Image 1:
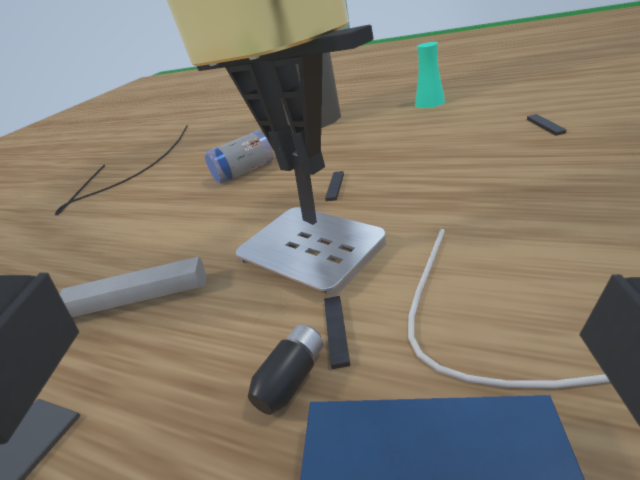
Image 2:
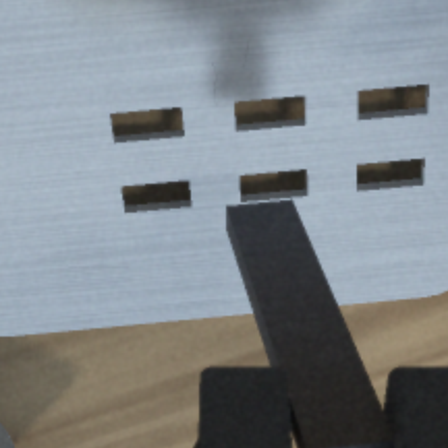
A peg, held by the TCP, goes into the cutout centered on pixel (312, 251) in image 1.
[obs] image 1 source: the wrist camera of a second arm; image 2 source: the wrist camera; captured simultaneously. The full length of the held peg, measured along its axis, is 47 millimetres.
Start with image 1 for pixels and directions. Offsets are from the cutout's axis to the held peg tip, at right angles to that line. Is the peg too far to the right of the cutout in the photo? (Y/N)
Y
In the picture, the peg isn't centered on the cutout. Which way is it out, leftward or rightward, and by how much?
Rightward, 3 mm
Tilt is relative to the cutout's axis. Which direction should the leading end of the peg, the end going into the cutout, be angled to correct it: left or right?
right
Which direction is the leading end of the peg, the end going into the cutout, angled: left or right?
left
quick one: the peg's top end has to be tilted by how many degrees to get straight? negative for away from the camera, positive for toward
-5°
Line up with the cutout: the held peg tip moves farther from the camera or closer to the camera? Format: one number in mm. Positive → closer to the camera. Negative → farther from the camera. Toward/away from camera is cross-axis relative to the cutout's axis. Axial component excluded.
8
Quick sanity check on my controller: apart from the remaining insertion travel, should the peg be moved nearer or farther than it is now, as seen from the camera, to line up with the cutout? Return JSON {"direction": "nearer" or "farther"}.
{"direction": "nearer"}
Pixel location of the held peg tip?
[309, 221]
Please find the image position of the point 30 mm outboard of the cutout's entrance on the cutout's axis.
[302, 212]
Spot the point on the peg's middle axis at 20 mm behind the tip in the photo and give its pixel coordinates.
[305, 195]
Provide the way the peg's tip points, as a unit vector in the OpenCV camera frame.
[0.11, 0.78, 0.62]
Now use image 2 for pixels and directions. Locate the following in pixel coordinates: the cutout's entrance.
[273, 185]
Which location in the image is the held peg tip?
[258, 212]
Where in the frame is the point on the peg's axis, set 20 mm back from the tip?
[291, 299]
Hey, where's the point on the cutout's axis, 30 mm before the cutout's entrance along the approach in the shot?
[297, 306]
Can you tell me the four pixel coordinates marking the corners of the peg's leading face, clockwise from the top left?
[228, 206], [288, 200], [287, 217], [228, 223]
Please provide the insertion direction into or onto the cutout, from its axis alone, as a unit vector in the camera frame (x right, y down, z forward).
[-0.07, -0.62, 0.78]
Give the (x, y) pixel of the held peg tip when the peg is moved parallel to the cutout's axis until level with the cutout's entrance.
[247, 147]
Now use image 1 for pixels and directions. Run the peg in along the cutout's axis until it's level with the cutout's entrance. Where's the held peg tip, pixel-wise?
[315, 244]
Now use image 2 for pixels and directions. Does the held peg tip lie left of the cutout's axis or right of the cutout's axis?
left
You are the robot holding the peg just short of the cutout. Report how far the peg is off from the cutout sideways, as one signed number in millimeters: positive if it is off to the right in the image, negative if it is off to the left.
-3 mm
